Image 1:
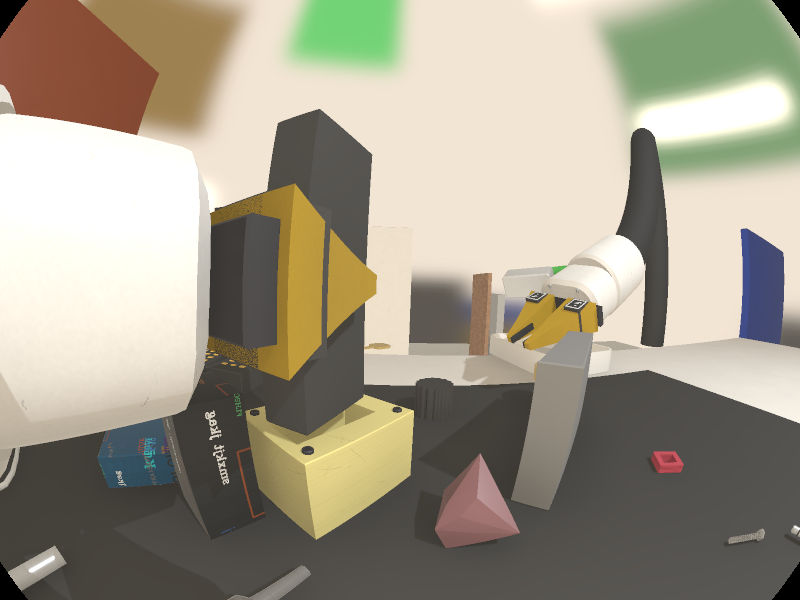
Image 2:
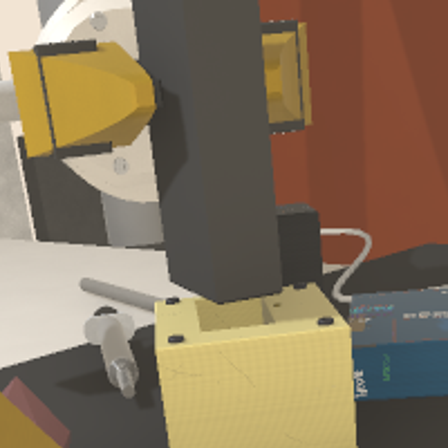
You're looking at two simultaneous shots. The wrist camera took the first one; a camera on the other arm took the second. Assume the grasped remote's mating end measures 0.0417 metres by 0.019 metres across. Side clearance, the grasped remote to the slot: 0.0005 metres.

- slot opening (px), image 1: (324, 418)
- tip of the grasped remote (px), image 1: (319, 410)
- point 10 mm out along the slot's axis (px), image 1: (323, 397)
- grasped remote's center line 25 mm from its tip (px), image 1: (317, 349)
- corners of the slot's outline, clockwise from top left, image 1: (268, 424), (344, 399), (375, 411), (296, 444)
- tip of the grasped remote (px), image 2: (223, 288)
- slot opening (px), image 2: (232, 311)
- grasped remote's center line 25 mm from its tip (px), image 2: (213, 193)
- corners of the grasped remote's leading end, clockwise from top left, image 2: (173, 283), (227, 274), (279, 293), (218, 304)
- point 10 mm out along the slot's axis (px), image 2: (228, 274)
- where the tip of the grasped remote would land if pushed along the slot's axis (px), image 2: (225, 309)
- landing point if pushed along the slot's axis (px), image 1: (320, 422)
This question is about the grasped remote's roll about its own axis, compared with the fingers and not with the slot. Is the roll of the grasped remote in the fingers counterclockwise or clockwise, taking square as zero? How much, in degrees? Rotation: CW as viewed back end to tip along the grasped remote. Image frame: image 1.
8° counterclockwise
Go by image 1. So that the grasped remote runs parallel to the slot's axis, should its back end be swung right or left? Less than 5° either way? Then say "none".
none
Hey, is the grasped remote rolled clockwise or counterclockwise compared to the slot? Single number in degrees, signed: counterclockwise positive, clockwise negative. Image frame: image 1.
17
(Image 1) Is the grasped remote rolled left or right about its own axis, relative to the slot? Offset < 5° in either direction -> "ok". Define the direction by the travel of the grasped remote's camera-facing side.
right
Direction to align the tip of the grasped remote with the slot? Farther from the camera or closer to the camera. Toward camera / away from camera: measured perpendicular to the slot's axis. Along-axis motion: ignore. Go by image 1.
farther
